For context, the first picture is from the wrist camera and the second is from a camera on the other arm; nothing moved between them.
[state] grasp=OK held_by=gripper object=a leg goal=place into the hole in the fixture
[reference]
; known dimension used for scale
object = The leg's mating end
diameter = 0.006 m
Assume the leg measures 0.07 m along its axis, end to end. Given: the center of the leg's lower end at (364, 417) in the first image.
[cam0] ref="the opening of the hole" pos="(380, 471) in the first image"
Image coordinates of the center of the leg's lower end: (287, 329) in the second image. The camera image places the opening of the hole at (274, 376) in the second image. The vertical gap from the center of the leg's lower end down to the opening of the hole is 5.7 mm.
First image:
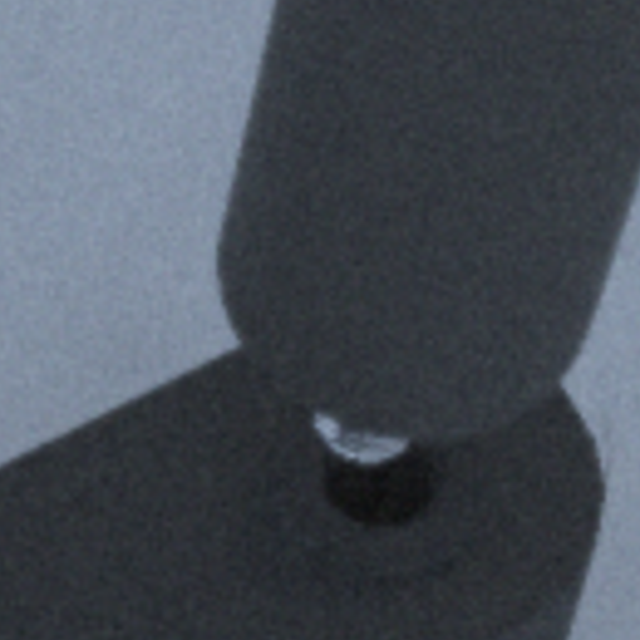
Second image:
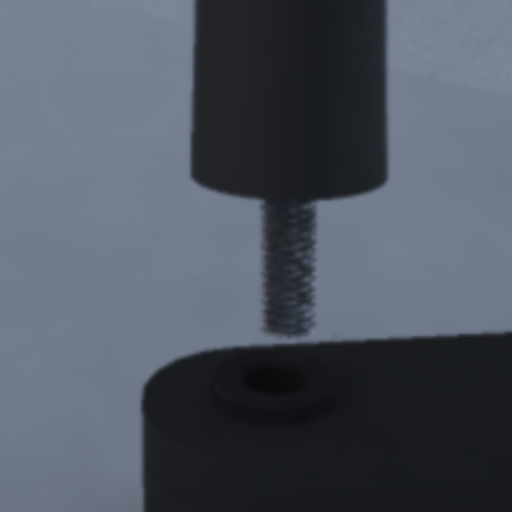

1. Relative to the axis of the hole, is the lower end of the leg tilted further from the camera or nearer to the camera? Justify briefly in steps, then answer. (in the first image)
Lower end at (364, 417)
30 mm back along its center line: (445, 132)
If it were straight, that would be at (423, 87)
The difference has a component of 38.9 px nearer to the camera
At about 15.66 px/mm, that's 38.9 / 15.66 = 2.5 mm
Its top leans asin(2.5 / 30) = 5° that way, so its lower end points further from the camera
Final answer: Further
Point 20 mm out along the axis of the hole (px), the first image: (417, 272)
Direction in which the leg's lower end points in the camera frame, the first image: [-0.05, 0.50, 0.86]
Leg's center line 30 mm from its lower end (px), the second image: (289, 44)
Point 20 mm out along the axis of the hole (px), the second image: (274, 196)
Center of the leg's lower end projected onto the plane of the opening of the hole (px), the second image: (287, 379)
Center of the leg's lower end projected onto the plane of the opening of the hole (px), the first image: (355, 470)
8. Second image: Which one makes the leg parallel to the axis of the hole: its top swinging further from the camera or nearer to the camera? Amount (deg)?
Nearer, 6°
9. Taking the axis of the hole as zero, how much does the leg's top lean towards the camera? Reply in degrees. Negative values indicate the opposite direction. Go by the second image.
-6
